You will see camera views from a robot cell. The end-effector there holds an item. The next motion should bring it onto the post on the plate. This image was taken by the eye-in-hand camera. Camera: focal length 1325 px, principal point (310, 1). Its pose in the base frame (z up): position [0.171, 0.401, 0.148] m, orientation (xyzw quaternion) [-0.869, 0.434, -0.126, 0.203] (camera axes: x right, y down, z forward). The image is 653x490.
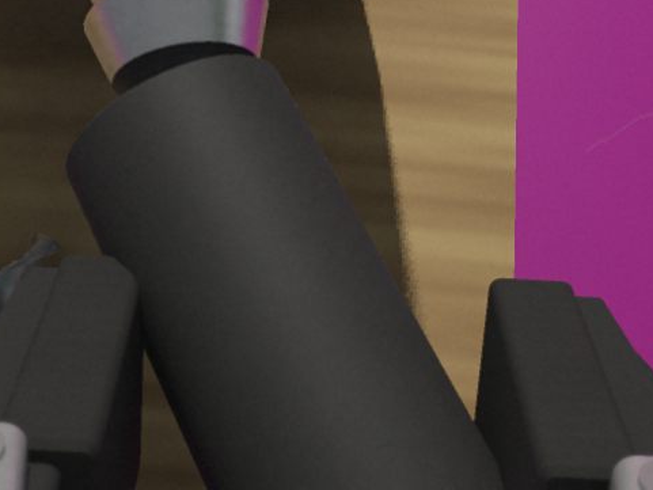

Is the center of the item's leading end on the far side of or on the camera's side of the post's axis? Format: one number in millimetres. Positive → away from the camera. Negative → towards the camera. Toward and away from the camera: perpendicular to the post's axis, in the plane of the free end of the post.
3.4

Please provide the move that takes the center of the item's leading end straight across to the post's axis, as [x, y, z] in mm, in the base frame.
[1.1, -1.1, 3.4]

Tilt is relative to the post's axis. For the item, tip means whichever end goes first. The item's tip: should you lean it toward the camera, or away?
toward

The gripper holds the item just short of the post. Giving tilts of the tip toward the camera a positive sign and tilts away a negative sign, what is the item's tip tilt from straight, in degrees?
-4°

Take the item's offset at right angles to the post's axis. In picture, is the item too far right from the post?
No

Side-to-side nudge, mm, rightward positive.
1.6 mm

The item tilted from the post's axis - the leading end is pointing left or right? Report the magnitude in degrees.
Left, 16°

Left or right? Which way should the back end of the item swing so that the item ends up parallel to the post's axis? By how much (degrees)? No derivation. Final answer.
Left, 16°

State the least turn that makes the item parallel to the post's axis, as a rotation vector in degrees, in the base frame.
[3, -3, -16]

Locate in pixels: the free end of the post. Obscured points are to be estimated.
(186, 74)

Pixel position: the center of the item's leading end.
(174, 124)

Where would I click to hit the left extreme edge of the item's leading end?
(65, 172)

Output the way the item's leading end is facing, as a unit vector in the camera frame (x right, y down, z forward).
[-0.45, -0.76, 0.46]

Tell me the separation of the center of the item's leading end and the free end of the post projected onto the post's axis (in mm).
3.0 mm

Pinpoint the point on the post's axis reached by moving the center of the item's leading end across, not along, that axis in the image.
(190, 106)

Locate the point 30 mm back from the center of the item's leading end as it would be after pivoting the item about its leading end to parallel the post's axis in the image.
(227, 485)

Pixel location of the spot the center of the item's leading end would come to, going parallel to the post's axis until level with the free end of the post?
(169, 93)
